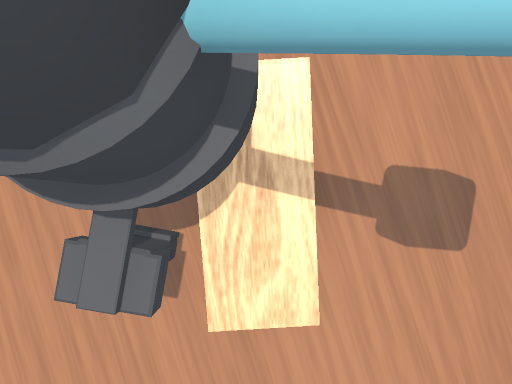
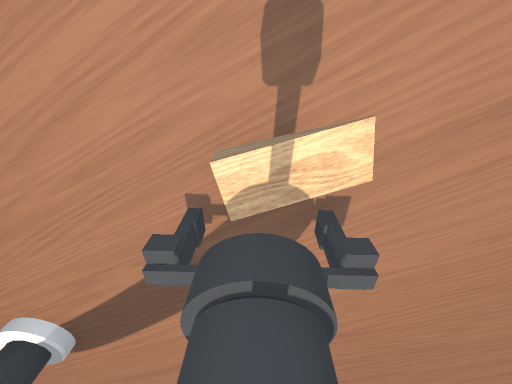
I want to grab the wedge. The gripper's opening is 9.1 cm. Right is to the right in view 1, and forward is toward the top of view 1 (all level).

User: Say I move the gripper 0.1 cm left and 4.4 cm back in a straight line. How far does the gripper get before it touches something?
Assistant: About 2.2 cm
